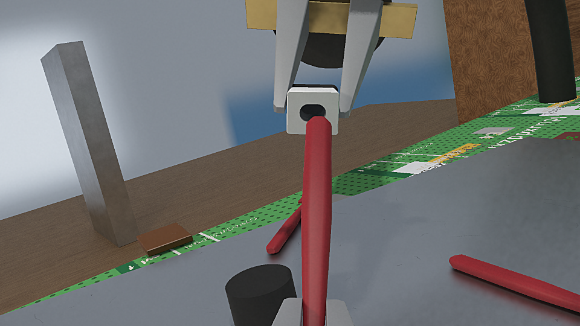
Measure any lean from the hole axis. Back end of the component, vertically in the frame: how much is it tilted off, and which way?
33°, down
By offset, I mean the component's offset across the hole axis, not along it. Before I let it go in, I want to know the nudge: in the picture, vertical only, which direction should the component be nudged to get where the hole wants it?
Up
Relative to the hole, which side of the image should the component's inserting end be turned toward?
Left
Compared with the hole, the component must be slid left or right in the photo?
Left
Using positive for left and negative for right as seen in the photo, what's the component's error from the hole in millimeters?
-3 mm
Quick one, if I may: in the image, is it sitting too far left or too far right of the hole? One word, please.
right
